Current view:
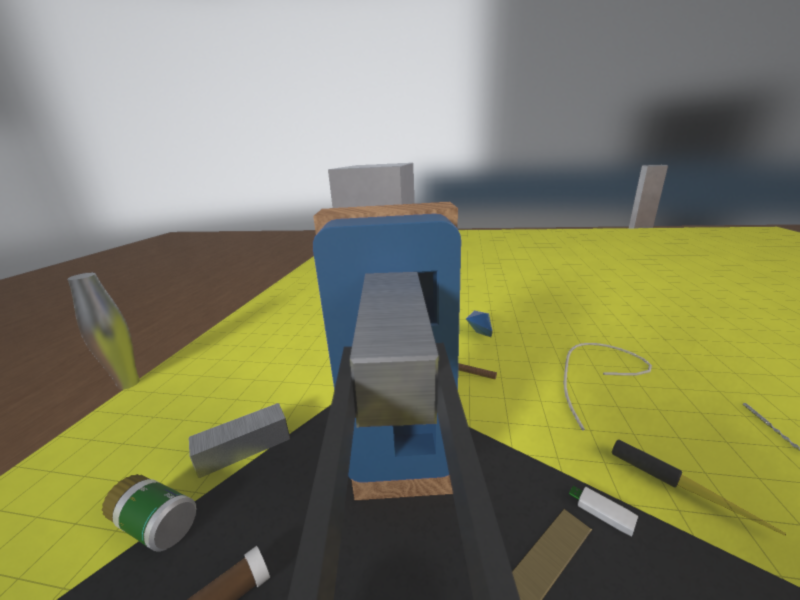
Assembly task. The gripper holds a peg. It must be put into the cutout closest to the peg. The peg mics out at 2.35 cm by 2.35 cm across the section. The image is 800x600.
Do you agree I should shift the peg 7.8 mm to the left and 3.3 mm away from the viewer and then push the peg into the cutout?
No. That move goes the wrong way. Move the peg 7.8 mm to the right and 3.3 mm away from the viewer. Then guide it straight in.
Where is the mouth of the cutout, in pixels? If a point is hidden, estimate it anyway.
[409, 300]
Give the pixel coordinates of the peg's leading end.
[392, 295]
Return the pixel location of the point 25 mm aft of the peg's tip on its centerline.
[392, 319]
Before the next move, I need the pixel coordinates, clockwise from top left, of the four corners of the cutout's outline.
[378, 275], [437, 272], [437, 324], [382, 327]
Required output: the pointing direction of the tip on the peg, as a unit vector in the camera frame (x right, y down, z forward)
[-0.04, -0.39, 0.92]
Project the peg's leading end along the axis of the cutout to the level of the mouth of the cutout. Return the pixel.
[392, 295]
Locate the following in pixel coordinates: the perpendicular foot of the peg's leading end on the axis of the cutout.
[409, 300]
